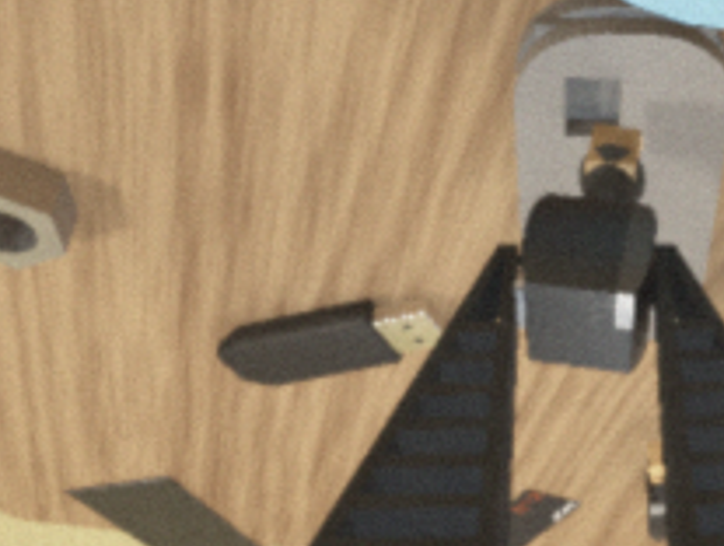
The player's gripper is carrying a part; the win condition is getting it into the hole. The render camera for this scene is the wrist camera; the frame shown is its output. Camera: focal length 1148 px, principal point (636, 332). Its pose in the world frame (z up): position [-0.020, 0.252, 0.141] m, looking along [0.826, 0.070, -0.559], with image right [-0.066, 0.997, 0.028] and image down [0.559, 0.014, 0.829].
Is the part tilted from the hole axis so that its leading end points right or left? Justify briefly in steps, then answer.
Leading end at (617, 153)
30 mm back along its center line: (587, 294)
If it were straight, that would be at (621, 313)
The difference has a component of 34.1 px left
At about 7.22 px/mm, that's 34.1 / 7.22 = 4.7 mm
Its back end leans asin(4.7 / 30) = 9° that way, so its leading end points right
Answer: Right
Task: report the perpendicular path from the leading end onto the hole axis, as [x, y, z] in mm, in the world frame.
[-0.6, -3.7, 0.0]
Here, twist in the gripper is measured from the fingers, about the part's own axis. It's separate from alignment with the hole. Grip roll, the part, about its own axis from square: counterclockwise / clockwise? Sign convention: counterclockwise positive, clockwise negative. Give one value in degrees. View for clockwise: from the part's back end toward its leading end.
-1
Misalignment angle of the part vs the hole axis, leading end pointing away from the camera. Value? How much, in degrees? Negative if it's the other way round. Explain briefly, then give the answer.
Leading end at (617, 153)
30 mm back along its center line: (587, 294)
If it were straight, that would be at (621, 313)
The difference has a component of 15.7 px closer to the camera
At about 4.19 px/mm, that's 15.7 / 4.19 = 3.7 mm
Its back end leans asin(3.7 / 30) = 7° that way, so its leading end points farther from the camera
Answer: 7
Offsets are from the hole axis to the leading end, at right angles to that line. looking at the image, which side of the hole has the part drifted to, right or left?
right
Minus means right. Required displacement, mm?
3.7 mm
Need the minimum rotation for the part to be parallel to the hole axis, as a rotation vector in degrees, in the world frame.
[-9, 7, 0]
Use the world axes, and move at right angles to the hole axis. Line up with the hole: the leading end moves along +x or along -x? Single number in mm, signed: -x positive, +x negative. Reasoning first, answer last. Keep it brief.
Move right ≈ -3.7 mm, along [-0.06, 1.00, 0.00]
Move farther from the camera ≈ -0.8 mm, along [1.00, 0.06, 0.00]
x: -3.7 × -0.06 + -0.8 × 1.0 = -0.6 mm
Answer: 0.6
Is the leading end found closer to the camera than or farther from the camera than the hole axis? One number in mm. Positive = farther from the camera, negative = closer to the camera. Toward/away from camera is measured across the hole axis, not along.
0.8
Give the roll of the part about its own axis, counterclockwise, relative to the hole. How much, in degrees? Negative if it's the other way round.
1
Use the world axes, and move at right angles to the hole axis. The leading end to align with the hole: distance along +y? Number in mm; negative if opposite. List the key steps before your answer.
Move right ≈ -3.7 mm, along [-0.06, 1.00, 0.00]
Move farther from the camera ≈ -0.8 mm, along [1.00, 0.06, 0.00]
y: -3.7 × 1.0 + -0.8 × 0.06 = -3.7 mm
Answer: -3.7
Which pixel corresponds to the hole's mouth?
(593, 108)
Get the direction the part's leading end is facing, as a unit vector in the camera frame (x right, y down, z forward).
[0.13, -0.74, 0.65]
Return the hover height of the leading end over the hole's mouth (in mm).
9.0 mm
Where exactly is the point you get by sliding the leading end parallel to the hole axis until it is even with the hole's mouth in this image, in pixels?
(616, 111)
